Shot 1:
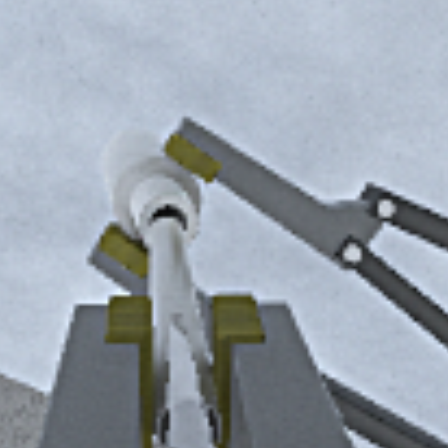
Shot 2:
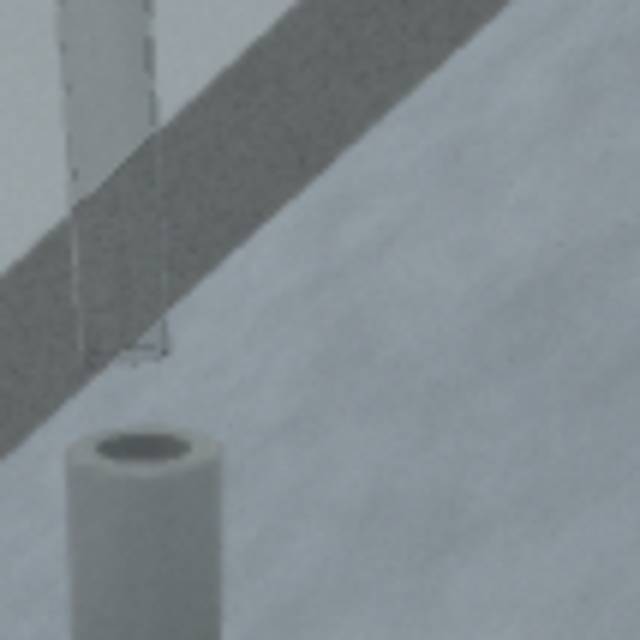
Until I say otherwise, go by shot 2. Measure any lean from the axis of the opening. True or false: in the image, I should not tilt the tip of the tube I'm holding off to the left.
False
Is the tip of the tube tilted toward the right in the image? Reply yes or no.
yes
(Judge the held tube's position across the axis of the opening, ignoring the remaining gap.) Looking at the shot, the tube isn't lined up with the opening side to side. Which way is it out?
Left
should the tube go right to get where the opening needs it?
yes
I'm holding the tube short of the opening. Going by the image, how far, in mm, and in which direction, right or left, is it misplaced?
2 mm, left
